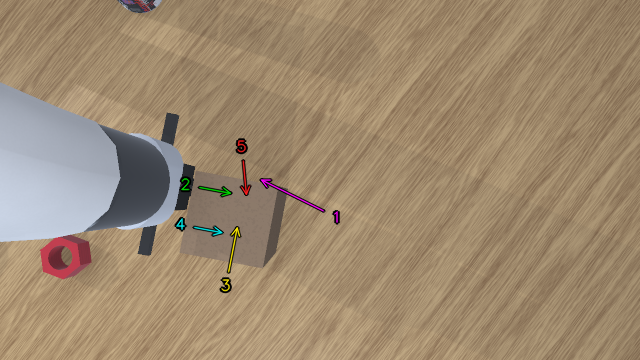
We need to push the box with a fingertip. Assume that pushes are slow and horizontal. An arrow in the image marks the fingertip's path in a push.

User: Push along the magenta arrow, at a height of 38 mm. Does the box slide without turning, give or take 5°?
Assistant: No.
